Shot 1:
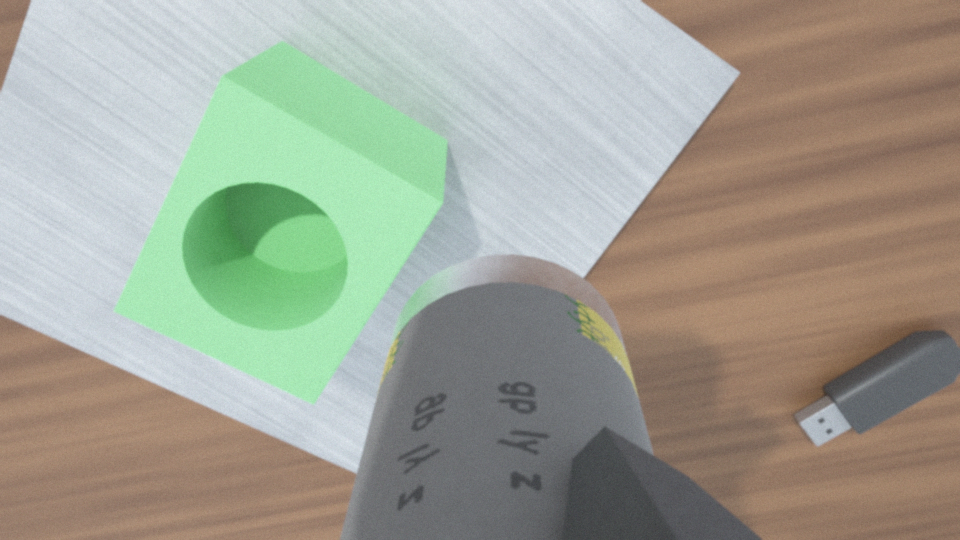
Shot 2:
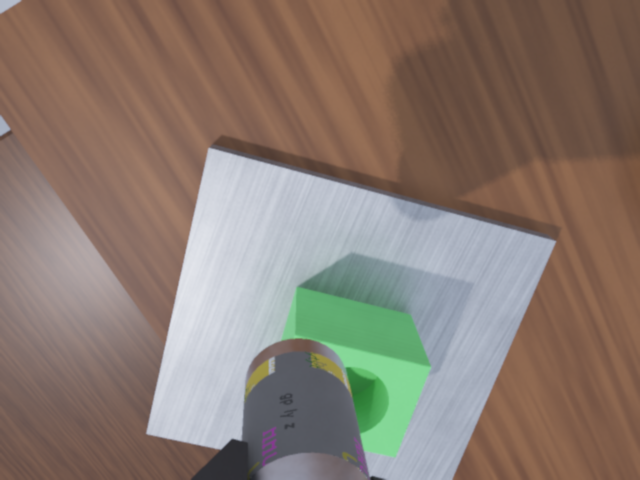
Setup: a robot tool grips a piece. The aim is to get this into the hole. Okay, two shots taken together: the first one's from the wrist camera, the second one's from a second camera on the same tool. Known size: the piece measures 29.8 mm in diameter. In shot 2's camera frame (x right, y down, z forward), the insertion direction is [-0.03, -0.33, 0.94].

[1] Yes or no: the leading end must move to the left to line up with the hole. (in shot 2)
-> no
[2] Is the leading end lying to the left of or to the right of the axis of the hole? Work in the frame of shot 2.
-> left
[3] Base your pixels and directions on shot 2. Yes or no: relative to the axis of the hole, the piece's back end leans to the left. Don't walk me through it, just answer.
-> no
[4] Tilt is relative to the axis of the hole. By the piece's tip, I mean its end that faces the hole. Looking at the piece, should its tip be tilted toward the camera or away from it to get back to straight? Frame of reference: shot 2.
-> away
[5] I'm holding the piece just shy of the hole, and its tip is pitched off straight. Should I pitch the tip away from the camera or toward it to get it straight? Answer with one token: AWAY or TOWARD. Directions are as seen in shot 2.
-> AWAY
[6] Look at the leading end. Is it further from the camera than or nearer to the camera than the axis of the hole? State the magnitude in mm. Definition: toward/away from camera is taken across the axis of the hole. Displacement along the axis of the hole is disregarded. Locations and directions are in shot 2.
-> 41.0 mm nearer
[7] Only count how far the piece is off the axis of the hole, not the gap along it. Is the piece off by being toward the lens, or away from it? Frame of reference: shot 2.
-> Toward the lens, 41.0 mm.
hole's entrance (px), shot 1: [265, 260]
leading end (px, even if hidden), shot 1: [506, 347]
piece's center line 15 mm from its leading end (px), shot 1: [506, 423]
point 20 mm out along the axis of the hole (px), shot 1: [235, 310]
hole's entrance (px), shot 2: [349, 402]
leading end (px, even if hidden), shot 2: [296, 378]
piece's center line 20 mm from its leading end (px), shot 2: [299, 423]
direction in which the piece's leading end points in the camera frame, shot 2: [-0.09, -0.37, 0.93]
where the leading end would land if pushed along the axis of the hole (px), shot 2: [297, 310]
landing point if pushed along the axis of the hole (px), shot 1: [492, 222]
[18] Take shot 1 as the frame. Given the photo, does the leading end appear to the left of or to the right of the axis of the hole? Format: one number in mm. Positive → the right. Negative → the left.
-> 39.6
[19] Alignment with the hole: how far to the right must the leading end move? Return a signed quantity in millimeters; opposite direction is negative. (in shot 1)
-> -39.6
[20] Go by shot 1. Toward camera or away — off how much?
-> 20.3 mm toward the camera.
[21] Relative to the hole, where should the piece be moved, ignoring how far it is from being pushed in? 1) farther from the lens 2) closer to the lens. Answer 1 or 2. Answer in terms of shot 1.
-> 1
